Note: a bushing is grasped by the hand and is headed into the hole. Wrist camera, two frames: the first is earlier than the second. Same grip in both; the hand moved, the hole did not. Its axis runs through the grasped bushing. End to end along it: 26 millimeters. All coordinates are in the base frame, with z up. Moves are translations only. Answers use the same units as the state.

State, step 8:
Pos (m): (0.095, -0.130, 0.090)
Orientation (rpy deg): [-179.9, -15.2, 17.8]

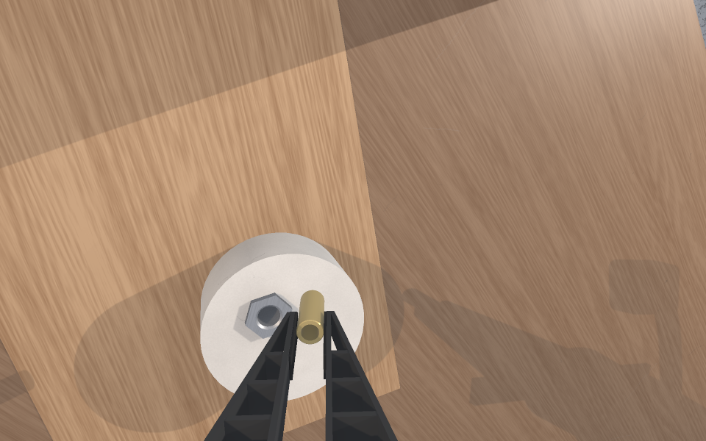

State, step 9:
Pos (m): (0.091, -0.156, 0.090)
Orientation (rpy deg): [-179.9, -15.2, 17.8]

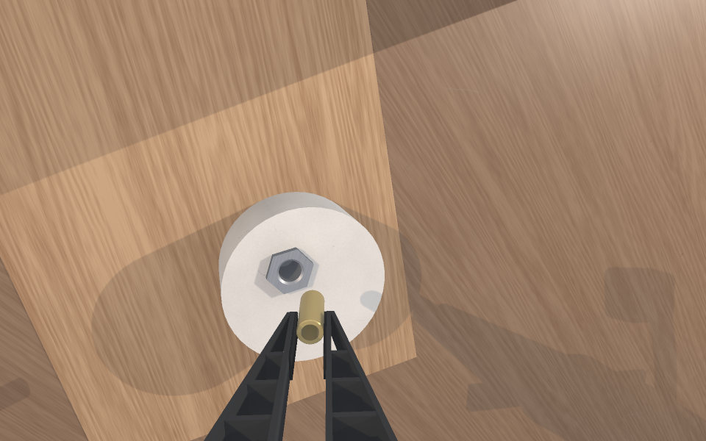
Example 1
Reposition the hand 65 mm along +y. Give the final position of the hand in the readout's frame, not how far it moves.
(0.091, -0.091, 0.090)

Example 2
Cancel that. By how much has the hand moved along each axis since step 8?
(-0.004, -0.026, 0.000)

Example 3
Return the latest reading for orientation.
[-179.9, -15.2, 17.8]
